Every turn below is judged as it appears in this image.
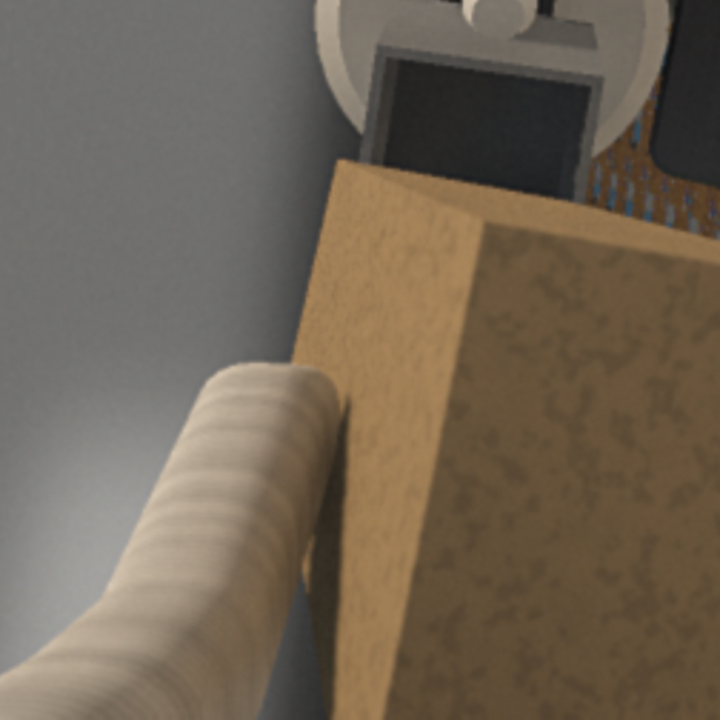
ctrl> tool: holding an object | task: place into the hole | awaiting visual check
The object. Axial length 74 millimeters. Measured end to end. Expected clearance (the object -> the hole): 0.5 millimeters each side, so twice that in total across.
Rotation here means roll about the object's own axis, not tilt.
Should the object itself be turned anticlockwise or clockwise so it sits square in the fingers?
anticlockwise

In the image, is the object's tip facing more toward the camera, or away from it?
away
